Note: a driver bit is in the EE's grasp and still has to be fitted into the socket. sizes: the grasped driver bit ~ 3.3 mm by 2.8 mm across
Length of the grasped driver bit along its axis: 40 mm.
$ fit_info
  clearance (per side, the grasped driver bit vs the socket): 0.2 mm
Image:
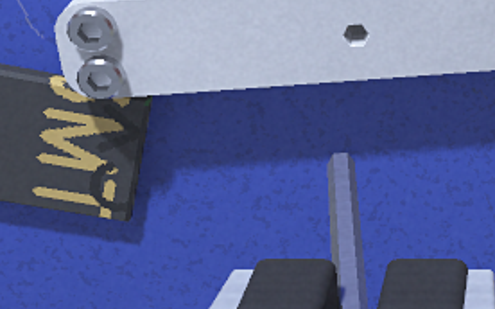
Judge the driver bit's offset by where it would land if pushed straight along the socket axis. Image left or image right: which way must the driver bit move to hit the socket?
Image left
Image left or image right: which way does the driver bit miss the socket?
Image right
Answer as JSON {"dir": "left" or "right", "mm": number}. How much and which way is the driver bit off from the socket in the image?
{"dir": "right", "mm": 1}
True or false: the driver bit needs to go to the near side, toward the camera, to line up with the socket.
True
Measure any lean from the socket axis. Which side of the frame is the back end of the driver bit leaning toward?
Right
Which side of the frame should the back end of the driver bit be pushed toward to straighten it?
Left
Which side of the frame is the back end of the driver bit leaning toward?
Right
